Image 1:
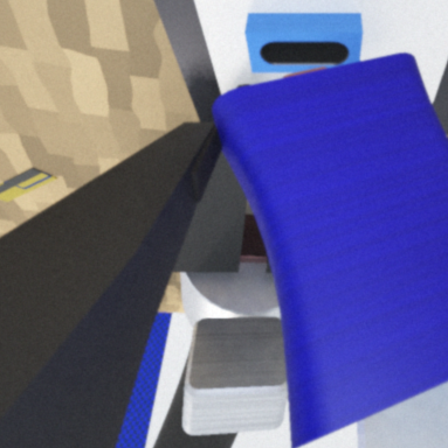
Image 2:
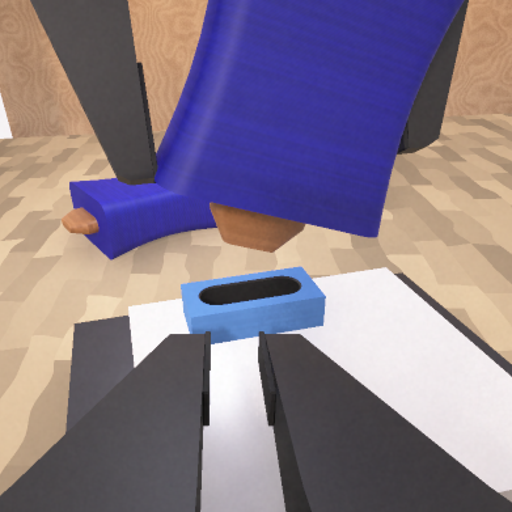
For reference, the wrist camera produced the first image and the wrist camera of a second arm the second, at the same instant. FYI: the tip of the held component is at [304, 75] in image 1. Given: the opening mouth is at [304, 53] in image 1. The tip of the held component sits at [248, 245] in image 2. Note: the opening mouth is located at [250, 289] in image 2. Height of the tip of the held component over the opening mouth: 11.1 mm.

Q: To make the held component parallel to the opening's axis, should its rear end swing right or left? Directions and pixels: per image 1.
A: left
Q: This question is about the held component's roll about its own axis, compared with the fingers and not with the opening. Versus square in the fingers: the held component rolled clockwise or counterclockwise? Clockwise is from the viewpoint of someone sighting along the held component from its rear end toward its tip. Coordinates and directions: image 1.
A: clockwise
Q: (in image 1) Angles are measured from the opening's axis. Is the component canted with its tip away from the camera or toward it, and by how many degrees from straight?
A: Tip away from the camera, 2°
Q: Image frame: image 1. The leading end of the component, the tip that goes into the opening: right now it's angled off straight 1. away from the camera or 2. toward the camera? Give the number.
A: 1
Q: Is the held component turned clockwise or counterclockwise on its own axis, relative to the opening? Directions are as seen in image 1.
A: clockwise
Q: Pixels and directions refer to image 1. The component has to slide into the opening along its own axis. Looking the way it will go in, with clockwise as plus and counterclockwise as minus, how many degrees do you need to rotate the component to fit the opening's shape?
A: -3°
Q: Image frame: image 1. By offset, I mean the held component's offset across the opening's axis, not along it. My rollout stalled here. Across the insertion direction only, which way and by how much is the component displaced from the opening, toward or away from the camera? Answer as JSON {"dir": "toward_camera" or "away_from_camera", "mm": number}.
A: {"dir": "toward_camera", "mm": 2.6}
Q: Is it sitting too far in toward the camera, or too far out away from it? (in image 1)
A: Too far in toward the camera
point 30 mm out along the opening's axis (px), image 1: [301, 138]
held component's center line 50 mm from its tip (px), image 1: [380, 246]
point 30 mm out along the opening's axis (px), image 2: [248, 170]
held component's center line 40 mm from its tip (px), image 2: [306, 67]
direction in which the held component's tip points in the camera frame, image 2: [-0.27, 0.85, 0.45]
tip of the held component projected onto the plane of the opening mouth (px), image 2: [249, 284]
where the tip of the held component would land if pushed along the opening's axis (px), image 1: [305, 47]
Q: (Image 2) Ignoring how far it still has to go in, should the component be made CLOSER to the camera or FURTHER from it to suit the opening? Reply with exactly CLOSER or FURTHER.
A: CLOSER
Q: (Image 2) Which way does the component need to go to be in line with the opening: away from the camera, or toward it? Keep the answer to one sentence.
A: It needs to go toward the camera.
